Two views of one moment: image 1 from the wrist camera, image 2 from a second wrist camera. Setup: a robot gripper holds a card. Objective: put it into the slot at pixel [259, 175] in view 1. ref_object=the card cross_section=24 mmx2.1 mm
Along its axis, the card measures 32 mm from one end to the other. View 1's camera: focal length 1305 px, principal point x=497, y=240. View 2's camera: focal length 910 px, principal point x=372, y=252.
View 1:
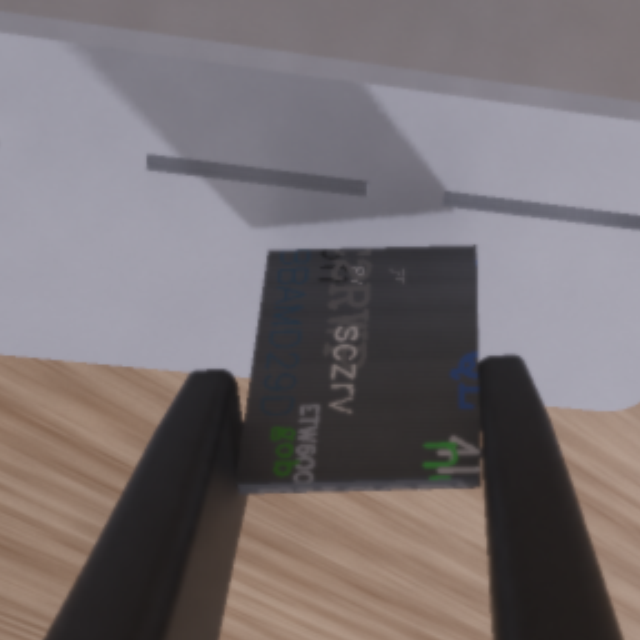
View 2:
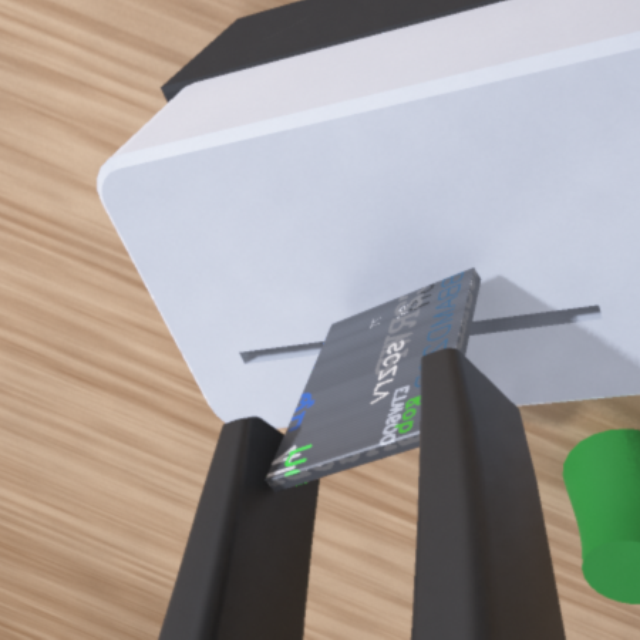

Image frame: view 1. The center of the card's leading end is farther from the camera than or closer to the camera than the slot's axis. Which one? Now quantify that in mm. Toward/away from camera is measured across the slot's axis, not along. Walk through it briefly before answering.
View 1: leading end at x=373, y=252, slot at x=259, y=175
View 2: leading end at x=403, y=301, slot at x=514, y=323
Let g be the gap along the axis, d the offset away from view 1's camera, and s the offset to the right in view 1
s ≈ 13.3 mm
In view 1 it looks 7.3 mm out along the axis: 0.68 g + 0.73 d - 0.05 s = 7.3
In view 2 it looks 0.0 mm out along the axis: 0.6 g - 0.71 d + 0.36 s = 0.0
Solving: g = 2.3 mm, d = 8.7 mm
=> 8.7 mm farther
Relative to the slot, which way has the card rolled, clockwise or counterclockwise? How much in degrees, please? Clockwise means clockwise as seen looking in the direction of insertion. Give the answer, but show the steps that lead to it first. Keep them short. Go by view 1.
Across its leading end, its midline runs from x=269, y=255 to x=477, y=250
Matched to the slot, that would run from x=268, y=238 to x=475, y=266
So it's rolled about 13° counterclockwise
=> 13 deg counterclockwise
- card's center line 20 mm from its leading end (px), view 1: x=364, y=389
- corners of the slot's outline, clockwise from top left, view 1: x=146, y=153, x=370, y=181, x=366, y=197, x=145, y=170
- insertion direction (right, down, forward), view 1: [-0.05, -0.71, 0.70]
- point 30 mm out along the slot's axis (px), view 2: x=485, y=476
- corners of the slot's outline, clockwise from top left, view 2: x=431, y=326, x=598, y=304, x=602, y=319, x=436, y=340
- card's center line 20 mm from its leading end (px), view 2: x=374, y=392
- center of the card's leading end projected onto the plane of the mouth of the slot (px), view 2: x=407, y=292
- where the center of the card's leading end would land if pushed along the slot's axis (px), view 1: x=373, y=238
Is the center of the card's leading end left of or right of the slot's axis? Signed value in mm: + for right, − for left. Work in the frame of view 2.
-15.9
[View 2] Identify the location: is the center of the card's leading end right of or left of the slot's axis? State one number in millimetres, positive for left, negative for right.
+15.9
